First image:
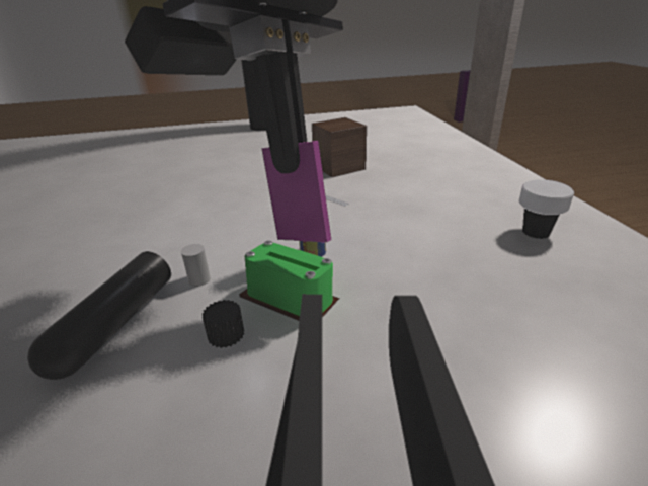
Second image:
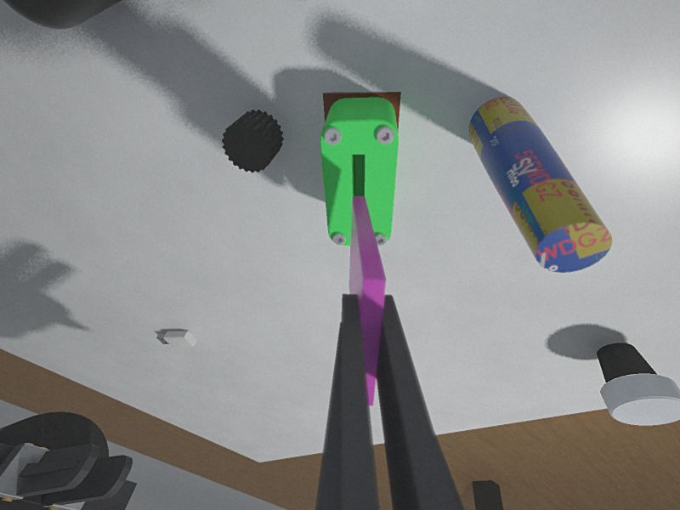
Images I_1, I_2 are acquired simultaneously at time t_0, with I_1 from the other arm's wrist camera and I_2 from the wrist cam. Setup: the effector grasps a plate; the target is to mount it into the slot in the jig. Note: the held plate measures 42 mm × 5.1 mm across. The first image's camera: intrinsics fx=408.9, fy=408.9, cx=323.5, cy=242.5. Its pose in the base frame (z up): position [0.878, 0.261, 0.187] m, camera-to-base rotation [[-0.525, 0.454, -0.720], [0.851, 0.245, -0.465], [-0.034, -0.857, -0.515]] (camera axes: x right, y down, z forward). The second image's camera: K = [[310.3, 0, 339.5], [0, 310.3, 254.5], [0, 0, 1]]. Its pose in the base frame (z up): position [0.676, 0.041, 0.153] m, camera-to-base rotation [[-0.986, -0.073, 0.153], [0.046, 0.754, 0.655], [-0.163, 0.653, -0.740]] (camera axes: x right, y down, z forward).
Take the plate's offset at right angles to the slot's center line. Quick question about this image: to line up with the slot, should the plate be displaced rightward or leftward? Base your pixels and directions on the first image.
It should be displaced leftward.
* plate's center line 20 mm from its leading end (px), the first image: [298, 210]
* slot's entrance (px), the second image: [358, 199]

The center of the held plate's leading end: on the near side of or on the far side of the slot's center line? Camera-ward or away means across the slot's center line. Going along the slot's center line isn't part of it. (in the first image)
near side

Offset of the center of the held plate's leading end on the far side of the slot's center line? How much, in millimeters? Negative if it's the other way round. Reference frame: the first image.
-6.2
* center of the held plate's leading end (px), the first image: [303, 240]
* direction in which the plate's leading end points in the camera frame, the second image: [0.00, -0.46, 0.89]
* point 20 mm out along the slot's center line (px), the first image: [291, 234]
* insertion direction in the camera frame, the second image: [0.09, -0.66, 0.75]
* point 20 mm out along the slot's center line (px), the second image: [356, 225]
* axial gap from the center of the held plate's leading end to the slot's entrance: 18.9 mm
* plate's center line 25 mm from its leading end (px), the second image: [359, 274]

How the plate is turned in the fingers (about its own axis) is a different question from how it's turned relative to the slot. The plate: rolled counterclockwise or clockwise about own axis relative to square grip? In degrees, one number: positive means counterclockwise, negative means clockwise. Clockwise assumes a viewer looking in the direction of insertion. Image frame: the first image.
0
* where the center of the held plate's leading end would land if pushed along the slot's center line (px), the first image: [304, 265]

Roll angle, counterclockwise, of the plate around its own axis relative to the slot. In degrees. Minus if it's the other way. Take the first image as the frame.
-3

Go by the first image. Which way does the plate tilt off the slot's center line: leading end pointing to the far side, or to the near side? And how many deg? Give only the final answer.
near side, 12°

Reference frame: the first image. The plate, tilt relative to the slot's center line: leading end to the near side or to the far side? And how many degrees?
near side, 12°
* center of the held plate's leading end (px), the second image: [356, 244]
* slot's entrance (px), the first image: [291, 260]
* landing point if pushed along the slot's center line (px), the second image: [358, 218]

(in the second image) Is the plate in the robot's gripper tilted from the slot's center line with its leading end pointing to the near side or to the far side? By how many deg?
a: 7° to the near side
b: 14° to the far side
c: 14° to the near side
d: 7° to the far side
b

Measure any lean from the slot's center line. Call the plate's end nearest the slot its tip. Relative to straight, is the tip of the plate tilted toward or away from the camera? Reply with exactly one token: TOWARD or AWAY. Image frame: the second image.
AWAY
